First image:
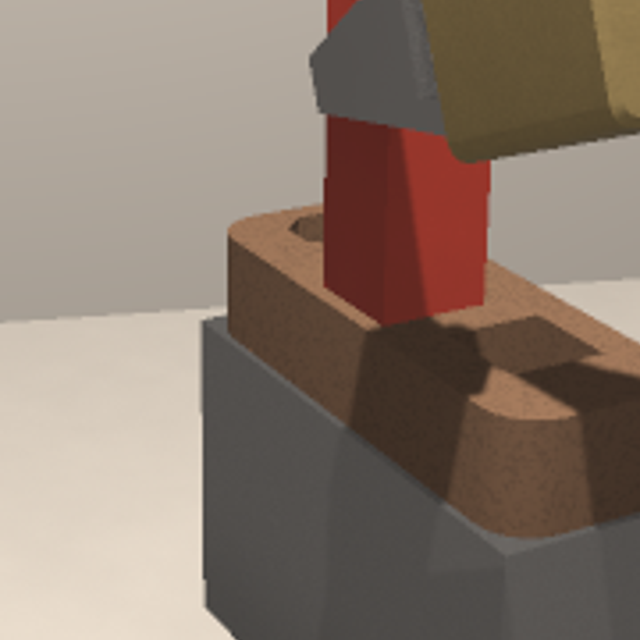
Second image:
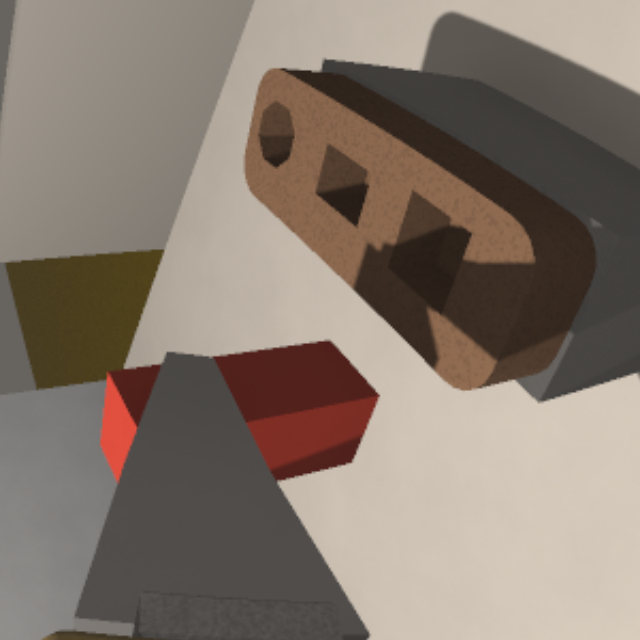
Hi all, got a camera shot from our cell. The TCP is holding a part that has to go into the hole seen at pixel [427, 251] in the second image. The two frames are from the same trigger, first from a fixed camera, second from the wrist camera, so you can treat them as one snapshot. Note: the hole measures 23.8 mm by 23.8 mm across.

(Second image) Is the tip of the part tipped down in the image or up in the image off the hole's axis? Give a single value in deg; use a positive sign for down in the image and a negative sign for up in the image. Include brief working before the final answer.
Tip at (341, 401)
50 mm back along its center line: (163, 435)
If it were straight, that would be at (163, 435)
The difference has a component of 0.0 px down in the image
At about 4.37 px/mm, that's 0.0 / 4.37 = 0.0 mm
Its back end leans asin(0.0 / 50) = 0° that way
So: 0

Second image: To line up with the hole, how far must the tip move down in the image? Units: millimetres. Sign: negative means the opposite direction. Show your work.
Tip at (341, 401), hole at (427, 251)
Gap along the axis ≈ 21.9 mm
Pushed straight in, it lands at (404, 388)
Its miss has a component of 132.5 px down in the image
Scale that way ≈ 3.77 px/mm
Offset = 132.5 / 3.77 = 35.1 mm
So: -35.1

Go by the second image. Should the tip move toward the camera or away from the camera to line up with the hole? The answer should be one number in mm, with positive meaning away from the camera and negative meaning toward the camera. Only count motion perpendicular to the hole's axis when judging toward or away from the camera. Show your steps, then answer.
The second image: tip at (341, 401), hole at (427, 251)
The first image: tip at (402, 295), hole at (525, 343)
Let g be the gap along the axis, d the offset away from the second image's camera, and s the offset downward in the second image
s ≈ 35.1 mm
In the second image it looks 24.1 mm out along the axis: 0.72 g + 0.69 d - 0.09 s = 24.1
In the first image it looks -24.4 mm across the axis (right is positive): -0.97 d - 0.23 s = -24.4
Solving: g = 21.7 mm, d = 16.8 mm
So: -16.8
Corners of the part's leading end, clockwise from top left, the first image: (322, 286), (420, 266), (484, 304), (383, 326)
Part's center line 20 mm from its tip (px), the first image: (405, 199)
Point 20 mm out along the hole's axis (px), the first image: (530, 256)
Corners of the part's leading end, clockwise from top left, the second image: (330, 339), (379, 395), (352, 462), (308, 406)
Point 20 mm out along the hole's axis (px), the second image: (368, 255)
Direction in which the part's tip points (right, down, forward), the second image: [0.91, -0.12, 0.39]
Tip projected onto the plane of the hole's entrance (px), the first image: (399, 396)

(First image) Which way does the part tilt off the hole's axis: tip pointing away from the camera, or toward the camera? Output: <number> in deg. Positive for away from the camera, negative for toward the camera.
0
